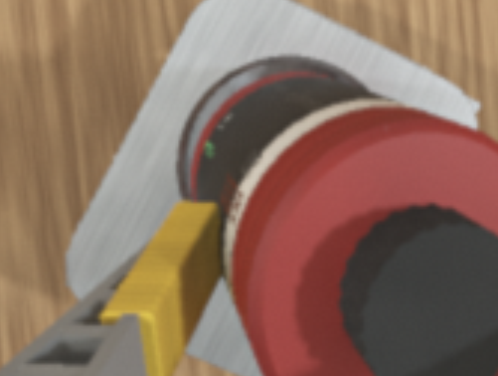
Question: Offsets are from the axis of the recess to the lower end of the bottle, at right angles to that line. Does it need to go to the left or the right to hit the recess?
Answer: left
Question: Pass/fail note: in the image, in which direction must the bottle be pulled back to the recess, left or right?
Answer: Left
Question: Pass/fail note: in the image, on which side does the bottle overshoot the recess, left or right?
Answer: Right
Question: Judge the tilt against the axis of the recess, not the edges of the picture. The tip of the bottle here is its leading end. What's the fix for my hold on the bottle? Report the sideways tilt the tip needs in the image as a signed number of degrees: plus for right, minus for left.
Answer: 15°
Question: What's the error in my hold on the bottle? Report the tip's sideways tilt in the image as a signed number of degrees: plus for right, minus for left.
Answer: -15°
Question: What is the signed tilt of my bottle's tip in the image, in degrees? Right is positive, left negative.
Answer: -15°
